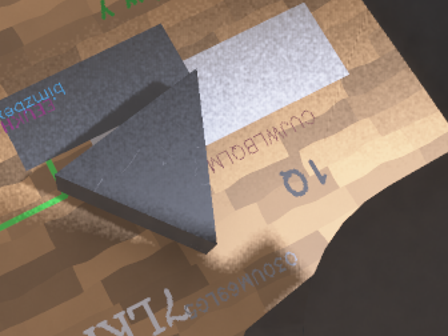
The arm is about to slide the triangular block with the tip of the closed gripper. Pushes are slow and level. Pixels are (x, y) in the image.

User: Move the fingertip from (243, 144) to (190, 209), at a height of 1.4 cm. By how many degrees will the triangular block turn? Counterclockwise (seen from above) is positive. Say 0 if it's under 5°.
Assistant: -29
